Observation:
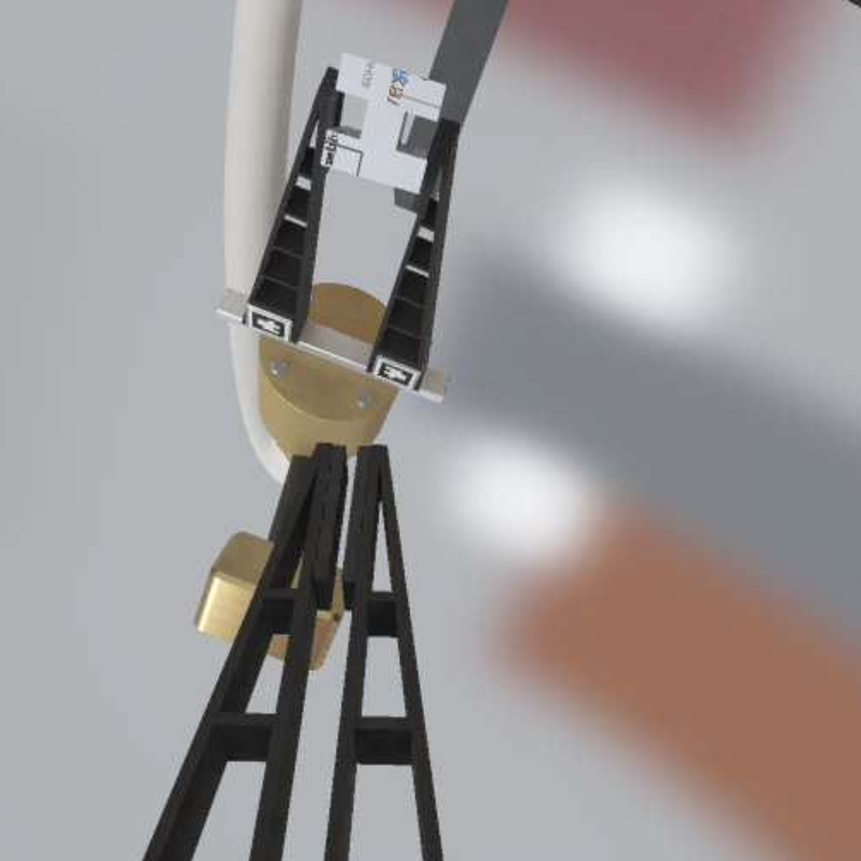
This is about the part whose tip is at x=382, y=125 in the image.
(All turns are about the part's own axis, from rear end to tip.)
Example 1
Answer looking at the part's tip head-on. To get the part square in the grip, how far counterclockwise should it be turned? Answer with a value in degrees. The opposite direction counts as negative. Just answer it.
-6
